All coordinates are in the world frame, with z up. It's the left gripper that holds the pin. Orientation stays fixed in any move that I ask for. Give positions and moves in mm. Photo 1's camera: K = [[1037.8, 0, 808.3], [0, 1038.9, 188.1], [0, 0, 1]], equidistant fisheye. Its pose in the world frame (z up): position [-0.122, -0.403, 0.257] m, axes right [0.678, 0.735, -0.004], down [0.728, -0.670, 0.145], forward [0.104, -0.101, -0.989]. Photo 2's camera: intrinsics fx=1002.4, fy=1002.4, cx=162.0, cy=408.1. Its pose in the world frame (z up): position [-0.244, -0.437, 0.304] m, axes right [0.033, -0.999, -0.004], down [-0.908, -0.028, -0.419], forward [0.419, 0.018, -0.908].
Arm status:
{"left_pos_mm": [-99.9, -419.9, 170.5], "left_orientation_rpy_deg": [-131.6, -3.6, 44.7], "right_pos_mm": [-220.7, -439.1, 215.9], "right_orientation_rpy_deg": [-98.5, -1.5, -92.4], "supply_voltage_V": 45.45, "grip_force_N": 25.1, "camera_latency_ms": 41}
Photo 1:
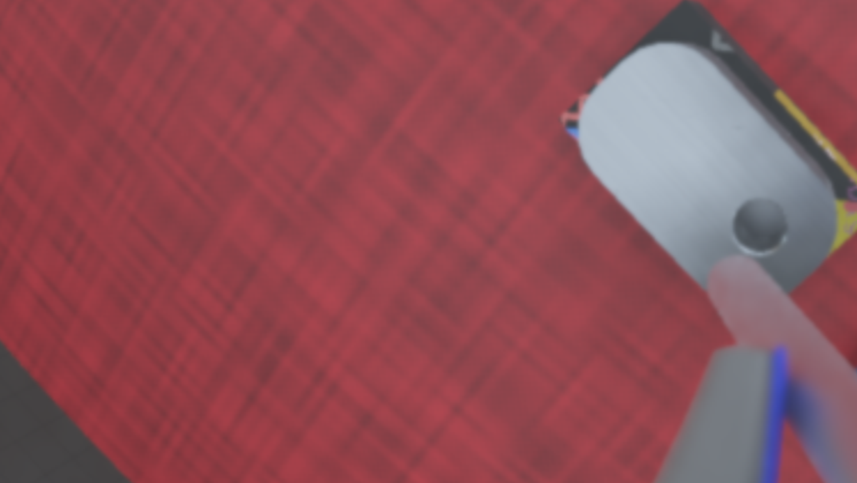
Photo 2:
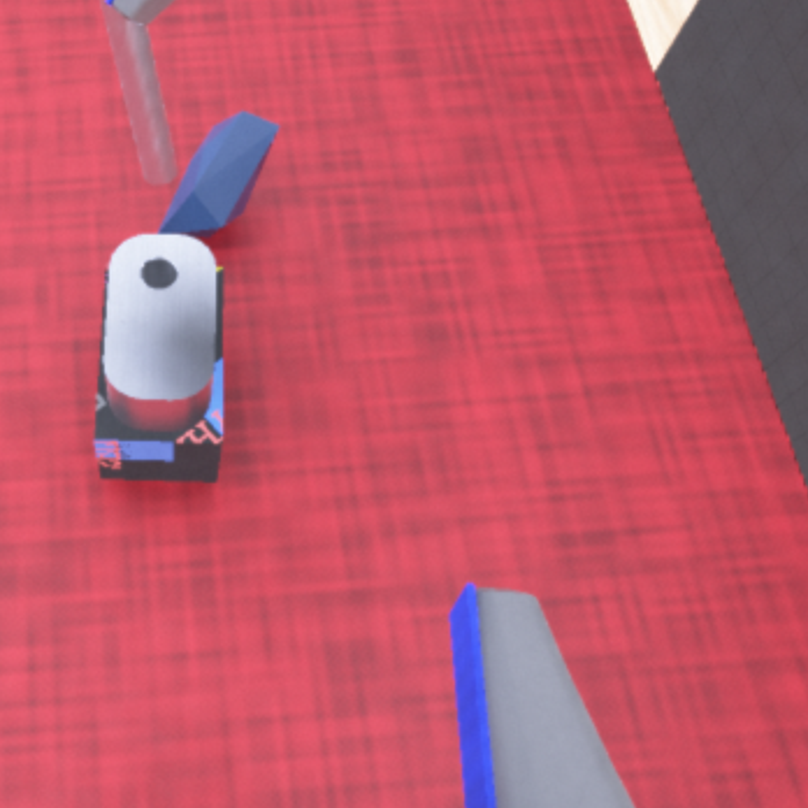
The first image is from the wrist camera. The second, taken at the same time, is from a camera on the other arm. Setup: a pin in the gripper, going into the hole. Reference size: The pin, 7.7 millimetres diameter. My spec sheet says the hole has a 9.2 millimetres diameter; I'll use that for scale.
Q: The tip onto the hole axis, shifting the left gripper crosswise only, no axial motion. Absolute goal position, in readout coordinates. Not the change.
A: [-99.2, -419.2, 170.5]

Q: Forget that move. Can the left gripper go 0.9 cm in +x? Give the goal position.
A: [-90.9, -419.9, 170.5]
